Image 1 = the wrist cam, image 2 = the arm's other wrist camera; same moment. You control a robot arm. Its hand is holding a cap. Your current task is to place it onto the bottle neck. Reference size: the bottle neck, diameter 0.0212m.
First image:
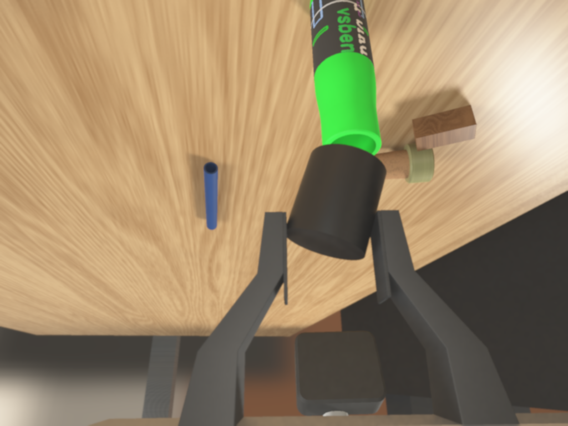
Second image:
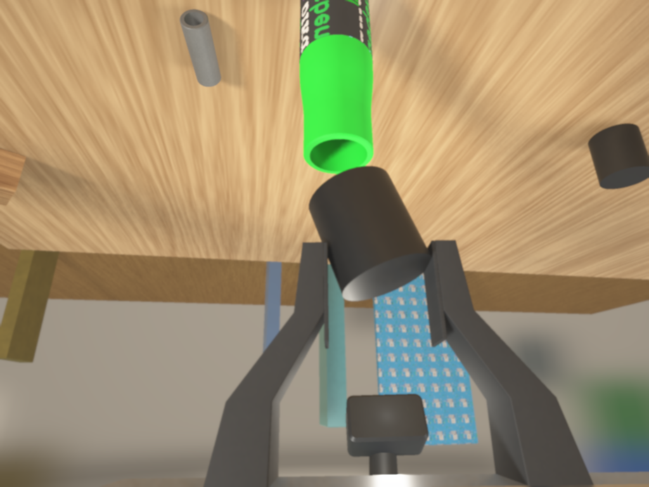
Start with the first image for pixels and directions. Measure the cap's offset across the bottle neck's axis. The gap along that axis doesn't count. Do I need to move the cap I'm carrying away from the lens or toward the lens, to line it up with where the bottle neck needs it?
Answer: I need to move it away from the lens.
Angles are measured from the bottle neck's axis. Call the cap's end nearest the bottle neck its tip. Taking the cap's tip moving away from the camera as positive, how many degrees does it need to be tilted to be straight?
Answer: 2°
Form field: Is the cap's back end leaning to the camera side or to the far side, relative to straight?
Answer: The back end leans 2° to the far side.
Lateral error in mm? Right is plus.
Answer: -2.0 mm
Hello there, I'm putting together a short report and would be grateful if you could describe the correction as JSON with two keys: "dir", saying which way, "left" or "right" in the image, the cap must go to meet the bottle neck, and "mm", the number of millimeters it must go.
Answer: {"dir": "right", "mm": 2.0}
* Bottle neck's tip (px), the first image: (351, 148)
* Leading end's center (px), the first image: (347, 165)
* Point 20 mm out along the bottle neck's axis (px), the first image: (357, 197)
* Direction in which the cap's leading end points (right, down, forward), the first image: [0.31, -0.90, 0.30]
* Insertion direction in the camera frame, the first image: [-0.01, -0.91, 0.41]
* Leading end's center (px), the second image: (349, 194)
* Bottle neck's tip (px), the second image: (338, 156)
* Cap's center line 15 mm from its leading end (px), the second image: (368, 235)
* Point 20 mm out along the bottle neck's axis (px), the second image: (340, 216)
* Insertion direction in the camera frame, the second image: [-0.01, -0.93, 0.35]
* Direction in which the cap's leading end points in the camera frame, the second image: [-0.33, -0.84, 0.43]
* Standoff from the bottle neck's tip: 10.3 mm
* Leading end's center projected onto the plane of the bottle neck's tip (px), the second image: (348, 165)
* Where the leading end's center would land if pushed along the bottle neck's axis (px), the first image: (345, 140)
